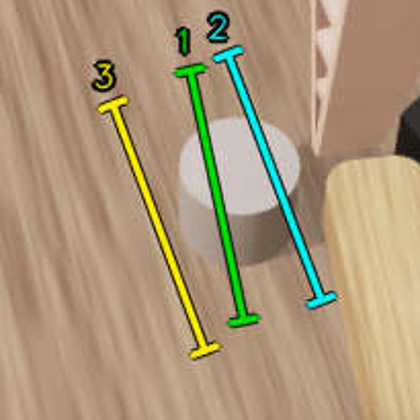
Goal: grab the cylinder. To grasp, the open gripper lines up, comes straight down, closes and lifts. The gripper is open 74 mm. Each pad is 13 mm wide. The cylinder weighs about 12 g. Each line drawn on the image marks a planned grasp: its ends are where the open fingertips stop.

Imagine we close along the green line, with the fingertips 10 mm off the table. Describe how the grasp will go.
It's held firmly, and lifts cleanly.
